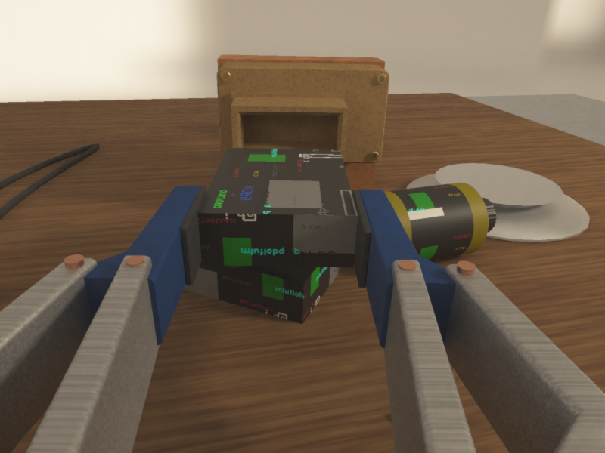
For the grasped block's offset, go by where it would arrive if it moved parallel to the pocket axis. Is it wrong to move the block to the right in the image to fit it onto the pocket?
No

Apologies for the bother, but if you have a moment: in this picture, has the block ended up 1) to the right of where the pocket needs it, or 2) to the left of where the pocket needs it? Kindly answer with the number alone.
2

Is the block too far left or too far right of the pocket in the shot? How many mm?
Left, 5 mm

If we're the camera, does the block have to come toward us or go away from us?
toward us

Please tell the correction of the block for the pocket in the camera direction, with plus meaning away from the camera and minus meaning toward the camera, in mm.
-5 mm

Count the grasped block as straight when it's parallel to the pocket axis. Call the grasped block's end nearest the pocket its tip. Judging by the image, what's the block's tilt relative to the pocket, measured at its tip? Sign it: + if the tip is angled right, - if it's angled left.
3°

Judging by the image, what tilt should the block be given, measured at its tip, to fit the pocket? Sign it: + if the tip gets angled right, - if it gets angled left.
-3°
